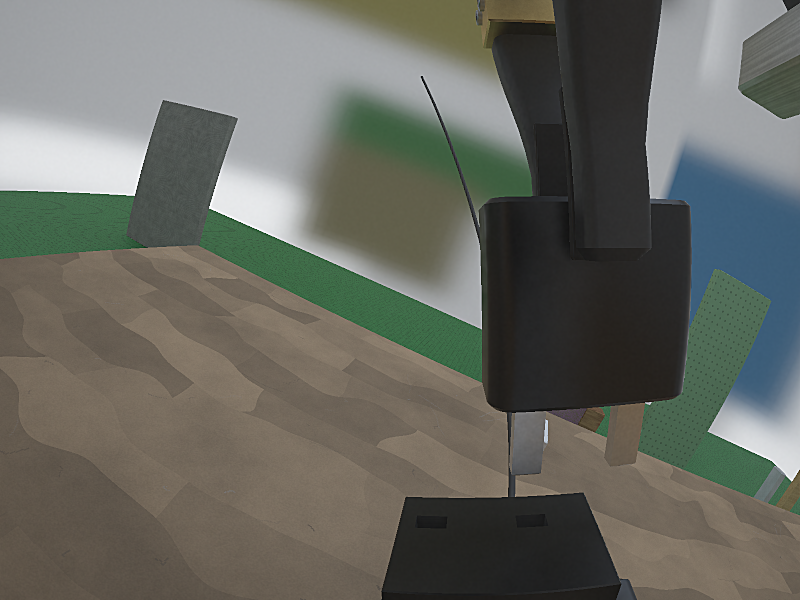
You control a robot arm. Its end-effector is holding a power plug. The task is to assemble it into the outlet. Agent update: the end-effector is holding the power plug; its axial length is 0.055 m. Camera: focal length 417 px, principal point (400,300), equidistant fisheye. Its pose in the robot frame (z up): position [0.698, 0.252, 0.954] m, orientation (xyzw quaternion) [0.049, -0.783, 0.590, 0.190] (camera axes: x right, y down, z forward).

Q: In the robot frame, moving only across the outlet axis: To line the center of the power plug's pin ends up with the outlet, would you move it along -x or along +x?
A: +x
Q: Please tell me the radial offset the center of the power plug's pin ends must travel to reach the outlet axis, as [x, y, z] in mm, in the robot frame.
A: [18.5, -2.1, -7.9]
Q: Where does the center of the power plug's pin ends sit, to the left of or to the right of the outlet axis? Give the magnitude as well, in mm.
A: Right, 19 mm
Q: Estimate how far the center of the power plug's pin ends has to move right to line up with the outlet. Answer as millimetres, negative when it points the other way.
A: -19
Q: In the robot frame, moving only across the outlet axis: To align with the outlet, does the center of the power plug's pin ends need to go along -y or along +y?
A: -y
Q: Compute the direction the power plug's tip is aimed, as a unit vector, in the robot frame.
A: [-0.37, 0.18, -0.91]
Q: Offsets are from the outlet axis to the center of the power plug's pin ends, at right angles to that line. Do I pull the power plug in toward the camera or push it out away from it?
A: Pull it in toward the camera, 7 mm.
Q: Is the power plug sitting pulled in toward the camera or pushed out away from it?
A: Pushed out away from the camera, 7 mm.
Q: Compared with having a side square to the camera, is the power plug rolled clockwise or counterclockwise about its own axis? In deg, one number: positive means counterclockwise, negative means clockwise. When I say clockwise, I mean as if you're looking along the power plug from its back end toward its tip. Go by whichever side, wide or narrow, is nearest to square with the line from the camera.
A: +19.1
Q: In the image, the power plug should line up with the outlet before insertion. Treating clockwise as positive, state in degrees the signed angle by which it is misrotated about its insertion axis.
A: -2.0°
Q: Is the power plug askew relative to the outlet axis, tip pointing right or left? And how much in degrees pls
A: 0.0°
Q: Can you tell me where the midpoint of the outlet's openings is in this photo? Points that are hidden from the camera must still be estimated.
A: (481,522)
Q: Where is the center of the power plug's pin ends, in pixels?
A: (573,467)
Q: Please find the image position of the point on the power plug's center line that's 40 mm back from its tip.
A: (585,281)
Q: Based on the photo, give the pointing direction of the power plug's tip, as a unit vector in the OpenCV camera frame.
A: [0.04, 0.99, 0.13]
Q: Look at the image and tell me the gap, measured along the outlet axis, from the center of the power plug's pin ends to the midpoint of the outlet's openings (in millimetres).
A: 11 mm
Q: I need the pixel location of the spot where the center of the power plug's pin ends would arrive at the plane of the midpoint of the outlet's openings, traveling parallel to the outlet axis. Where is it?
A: (567,508)
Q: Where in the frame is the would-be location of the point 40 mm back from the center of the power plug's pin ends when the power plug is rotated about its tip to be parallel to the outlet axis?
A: (586,281)
